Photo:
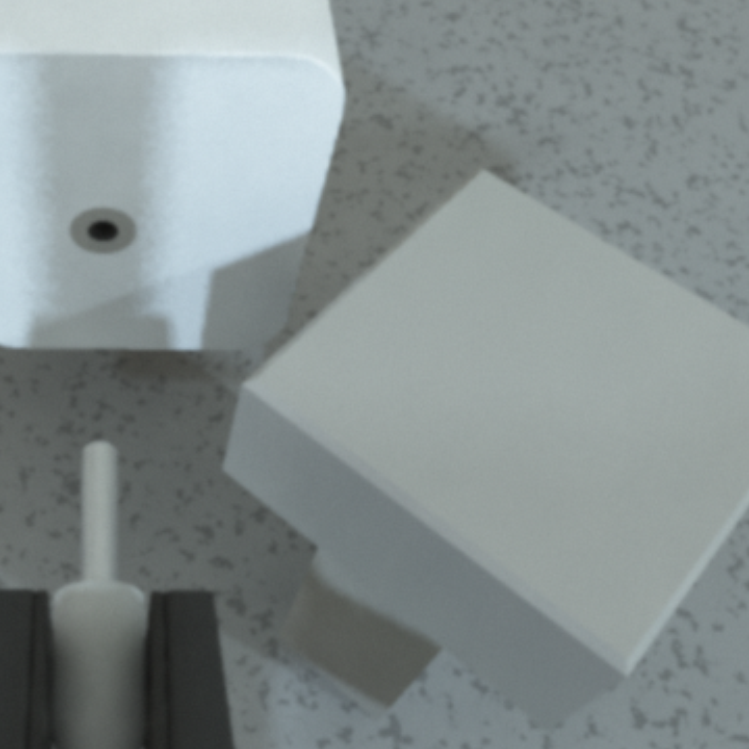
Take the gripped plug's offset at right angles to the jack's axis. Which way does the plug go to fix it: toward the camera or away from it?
Away from the camera, 8.9 mm.

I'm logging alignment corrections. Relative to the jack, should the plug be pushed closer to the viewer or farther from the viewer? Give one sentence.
It should be pushed farther from the viewer.

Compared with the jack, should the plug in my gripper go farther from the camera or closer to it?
It should go farther from the camera.
